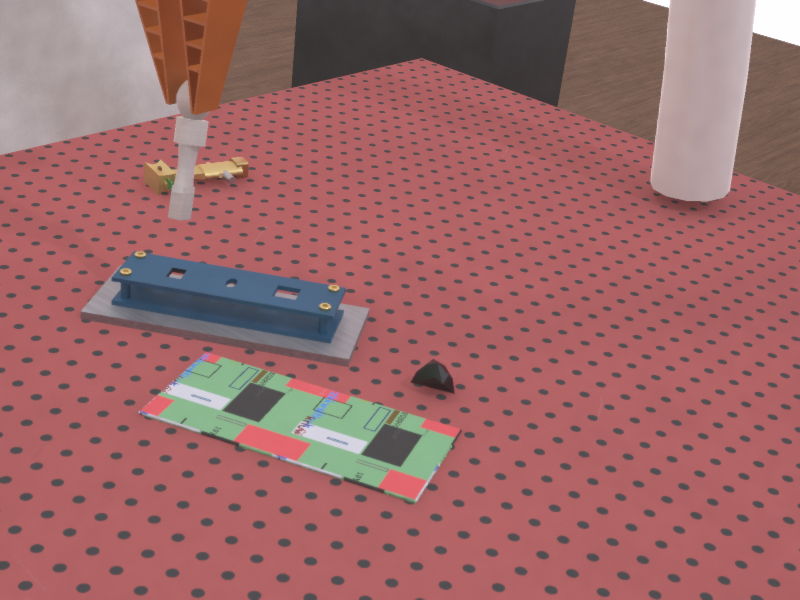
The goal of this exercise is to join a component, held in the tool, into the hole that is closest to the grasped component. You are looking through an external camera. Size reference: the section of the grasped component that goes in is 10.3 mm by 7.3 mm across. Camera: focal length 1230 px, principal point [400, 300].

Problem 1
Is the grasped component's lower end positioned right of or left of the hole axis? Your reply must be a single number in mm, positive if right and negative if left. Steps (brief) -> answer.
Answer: Lower end at [179, 218], hole at [176, 273]
Gap along the axis ≈ 29.4 mm
Pushed straight in, it lands at [177, 270]
Its miss has a component of 1.3 px right
Scale that way ≈ 1.97 px/mm
Offset = 1.3 / 1.97 = 0.7 mm
=> 0.7
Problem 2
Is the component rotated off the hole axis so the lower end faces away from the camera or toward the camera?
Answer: Toward
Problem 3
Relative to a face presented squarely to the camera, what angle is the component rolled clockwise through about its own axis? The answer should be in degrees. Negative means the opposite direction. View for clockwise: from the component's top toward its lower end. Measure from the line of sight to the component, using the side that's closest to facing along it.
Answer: 29
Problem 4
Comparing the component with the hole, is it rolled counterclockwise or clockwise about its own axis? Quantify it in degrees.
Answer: Clockwise, 13 deg
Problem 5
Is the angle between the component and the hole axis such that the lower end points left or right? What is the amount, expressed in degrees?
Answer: Left, 6 deg
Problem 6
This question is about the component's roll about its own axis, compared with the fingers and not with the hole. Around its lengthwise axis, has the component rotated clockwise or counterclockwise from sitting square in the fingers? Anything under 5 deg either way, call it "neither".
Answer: Counterclockwise
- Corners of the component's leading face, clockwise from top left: [168, 217], [178, 216], [190, 219], [180, 220]
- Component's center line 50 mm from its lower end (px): [192, 120]
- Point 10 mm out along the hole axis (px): [177, 255]
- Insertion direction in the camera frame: [-0.11, 0.88, 0.46]
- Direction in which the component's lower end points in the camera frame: [-0.16, 0.97, 0.18]
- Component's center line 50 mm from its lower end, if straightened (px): [181, 125]
